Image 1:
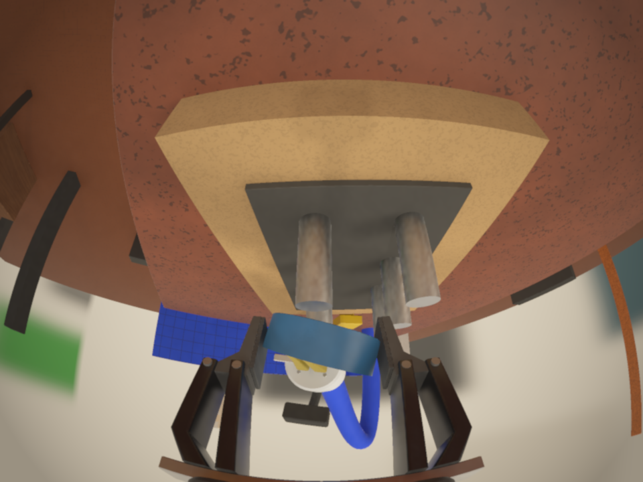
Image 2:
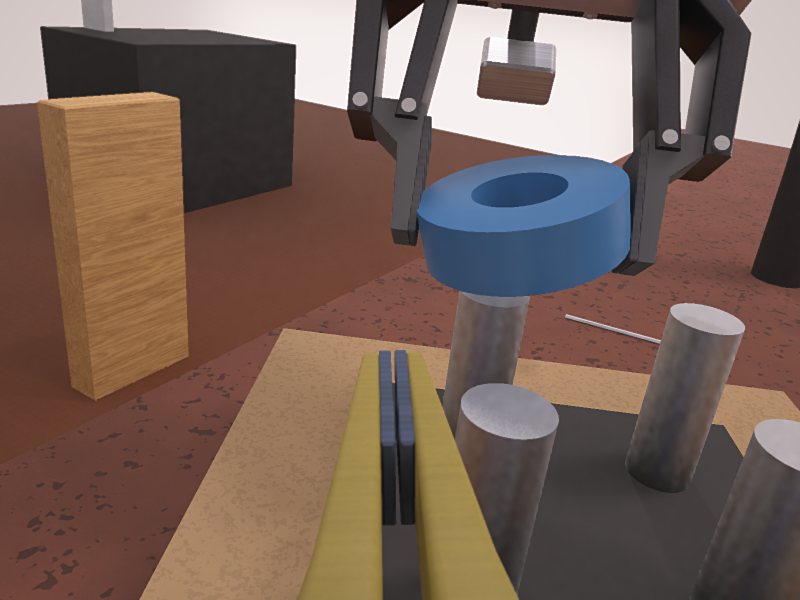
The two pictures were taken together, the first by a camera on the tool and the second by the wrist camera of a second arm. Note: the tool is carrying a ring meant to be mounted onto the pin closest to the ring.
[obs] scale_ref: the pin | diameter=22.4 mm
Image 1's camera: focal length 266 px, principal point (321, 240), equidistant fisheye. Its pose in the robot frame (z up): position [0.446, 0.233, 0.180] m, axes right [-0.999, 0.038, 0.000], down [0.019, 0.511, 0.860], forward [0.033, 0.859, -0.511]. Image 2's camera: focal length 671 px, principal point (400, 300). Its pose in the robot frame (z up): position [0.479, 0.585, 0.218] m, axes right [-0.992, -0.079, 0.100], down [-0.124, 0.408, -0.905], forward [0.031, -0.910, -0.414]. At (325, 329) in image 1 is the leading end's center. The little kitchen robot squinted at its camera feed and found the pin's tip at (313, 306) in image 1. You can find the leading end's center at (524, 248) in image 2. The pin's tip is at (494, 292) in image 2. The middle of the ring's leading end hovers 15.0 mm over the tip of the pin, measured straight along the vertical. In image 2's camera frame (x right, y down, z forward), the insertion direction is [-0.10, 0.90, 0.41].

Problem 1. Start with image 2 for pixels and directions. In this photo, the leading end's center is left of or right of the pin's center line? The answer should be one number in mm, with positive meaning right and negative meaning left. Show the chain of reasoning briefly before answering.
Leading end at (524, 248), pin at (494, 292)
Gap along the axis ≈ 15.0 mm
Pushed straight on, it lands at (516, 291)
Its miss has a component of 21.4 px right
Scale that way ≈ 3.14 px/mm
Offset = 21.4 / 3.14 = 6.8 mm
So: 6.8

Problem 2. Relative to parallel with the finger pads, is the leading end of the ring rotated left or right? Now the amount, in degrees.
15° right

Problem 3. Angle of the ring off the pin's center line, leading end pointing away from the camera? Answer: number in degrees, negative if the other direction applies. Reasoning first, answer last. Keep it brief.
If it were straight, the ring would be seen about 71° from end-on
It's seen about 65° from end-on
Its rear end leans 71 - 65 = 6° closer to the camera, so its leading end points farther from the camera
So: 6

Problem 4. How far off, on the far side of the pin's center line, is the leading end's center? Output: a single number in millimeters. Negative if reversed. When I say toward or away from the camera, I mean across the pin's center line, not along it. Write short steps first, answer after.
Image 2: leading end at (524, 248), pin at (494, 292)
Image 1: leading end at (325, 329), pin at (313, 306)
Let g be the gap along the axis, d the offset away from image 2's camera, and s the offset to the right in image 2
s ≈ 6.8 mm
In image 2 it looks 15.1 mm out along the axis: 0.92 g + 0.39 d - 0.01 s = 15.1
In image 1 it looks 13.5 mm out along the axis: 0.96 g - 0.28 d + 0.02 s = 13.5
Solving: g = 15.0 mm, d = 3.6 mm
So: 3.6

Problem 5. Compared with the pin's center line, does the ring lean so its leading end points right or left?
right

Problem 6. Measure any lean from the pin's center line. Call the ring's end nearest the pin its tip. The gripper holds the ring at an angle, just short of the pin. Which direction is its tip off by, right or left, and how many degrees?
Right, 15 degrees
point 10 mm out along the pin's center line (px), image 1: (313, 322)
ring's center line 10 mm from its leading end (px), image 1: (321, 346)
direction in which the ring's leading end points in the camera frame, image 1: [0.26, -0.87, 0.41]
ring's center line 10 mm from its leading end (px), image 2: (521, 218)
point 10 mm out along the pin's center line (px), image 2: (499, 263)
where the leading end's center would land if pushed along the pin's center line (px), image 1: (325, 305)
